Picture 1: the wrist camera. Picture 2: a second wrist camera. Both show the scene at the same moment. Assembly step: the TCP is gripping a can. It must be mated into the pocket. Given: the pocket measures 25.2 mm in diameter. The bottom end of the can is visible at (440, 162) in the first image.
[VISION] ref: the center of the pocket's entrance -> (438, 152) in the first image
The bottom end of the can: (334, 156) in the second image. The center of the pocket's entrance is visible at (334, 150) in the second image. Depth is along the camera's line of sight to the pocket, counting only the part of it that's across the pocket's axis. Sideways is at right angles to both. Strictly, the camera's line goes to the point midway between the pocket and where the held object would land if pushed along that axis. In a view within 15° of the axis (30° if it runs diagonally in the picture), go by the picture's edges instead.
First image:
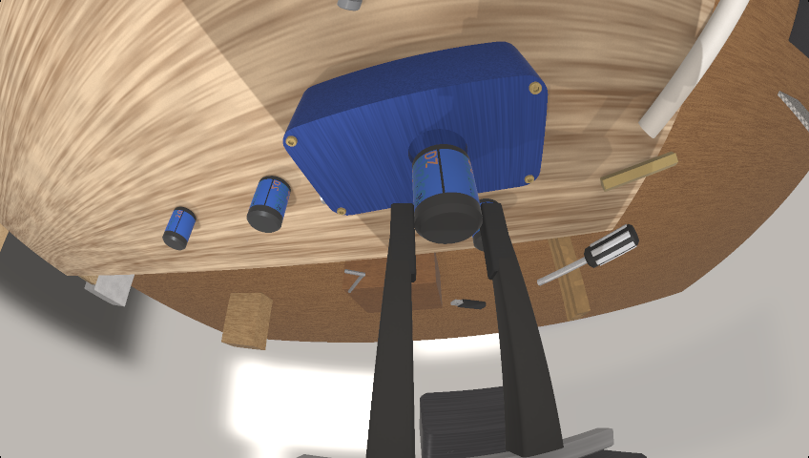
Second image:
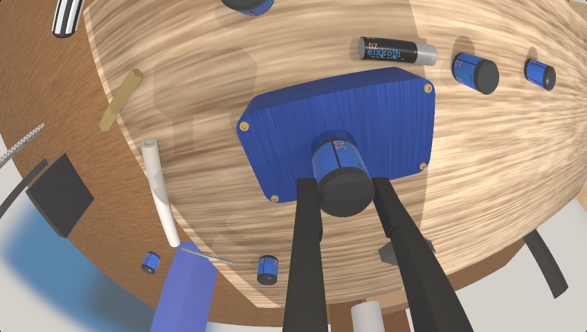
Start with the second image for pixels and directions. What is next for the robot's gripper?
It's lined up and straight, so guide it straight in.
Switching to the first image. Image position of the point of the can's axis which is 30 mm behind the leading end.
(448, 224)
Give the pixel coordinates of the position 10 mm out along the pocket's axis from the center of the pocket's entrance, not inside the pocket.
(440, 169)
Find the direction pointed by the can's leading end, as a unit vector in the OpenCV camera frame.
[-0.01, -0.84, 0.55]
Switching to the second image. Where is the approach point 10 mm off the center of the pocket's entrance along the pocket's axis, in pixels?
(337, 160)
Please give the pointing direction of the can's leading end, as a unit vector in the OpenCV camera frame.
[0.00, -0.57, 0.82]
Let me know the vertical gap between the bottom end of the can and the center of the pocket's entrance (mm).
6 mm
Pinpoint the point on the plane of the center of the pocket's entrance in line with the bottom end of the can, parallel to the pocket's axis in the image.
(332, 150)
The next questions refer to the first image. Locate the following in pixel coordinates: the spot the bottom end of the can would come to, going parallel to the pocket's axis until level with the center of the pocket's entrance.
(439, 152)
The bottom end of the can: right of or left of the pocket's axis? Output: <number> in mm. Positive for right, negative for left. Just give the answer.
1
